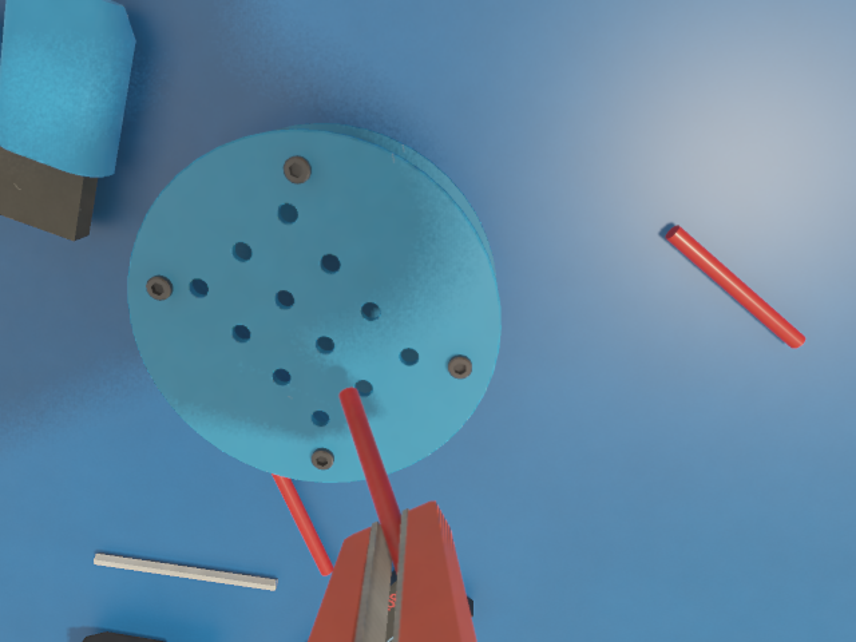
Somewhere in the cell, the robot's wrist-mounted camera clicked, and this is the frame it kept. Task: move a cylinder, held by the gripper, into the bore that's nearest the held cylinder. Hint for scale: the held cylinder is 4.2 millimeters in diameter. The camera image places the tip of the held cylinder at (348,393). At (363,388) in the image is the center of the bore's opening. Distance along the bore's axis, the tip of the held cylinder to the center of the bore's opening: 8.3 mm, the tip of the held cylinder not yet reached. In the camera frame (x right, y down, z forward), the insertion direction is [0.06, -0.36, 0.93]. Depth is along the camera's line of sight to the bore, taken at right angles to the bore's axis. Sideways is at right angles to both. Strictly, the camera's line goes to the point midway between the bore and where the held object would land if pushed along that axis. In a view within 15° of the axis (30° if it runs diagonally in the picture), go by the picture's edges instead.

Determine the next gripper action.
Swing the cylinder's back end 31 deg left and 16 deg closer to the camera, pivoting on its leading end. Shift the cylinder 2.8 mm right and 2.2 mm farther from the camera. Then guide it straight in.
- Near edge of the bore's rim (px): (366,380)
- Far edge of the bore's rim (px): (360,396)
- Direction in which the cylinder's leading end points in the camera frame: [-0.34, -0.68, 0.64]
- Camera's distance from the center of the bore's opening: 14.1 cm
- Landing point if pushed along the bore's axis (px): (354,376)
